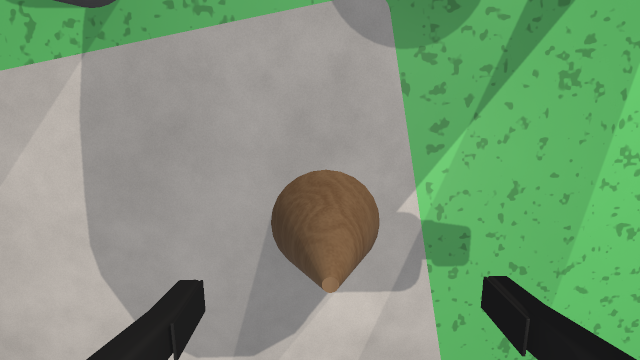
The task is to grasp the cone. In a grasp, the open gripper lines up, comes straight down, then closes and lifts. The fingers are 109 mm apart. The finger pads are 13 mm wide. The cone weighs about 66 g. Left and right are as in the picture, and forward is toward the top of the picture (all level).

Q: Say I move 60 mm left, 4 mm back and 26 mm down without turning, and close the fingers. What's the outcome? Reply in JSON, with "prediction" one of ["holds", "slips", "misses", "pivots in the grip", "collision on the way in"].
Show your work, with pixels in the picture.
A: Open fingertips: (94, 275) and (327, 272)
Their height above the table: 59 mm
Way in: a finger hits the cone at (331, 292).
Answer: {"prediction": "collision on the way in"}

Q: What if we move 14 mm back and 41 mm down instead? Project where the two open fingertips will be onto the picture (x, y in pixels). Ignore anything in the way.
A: (231, 277) and (441, 275)

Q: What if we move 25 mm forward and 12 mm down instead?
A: (209, 225) and (474, 222)
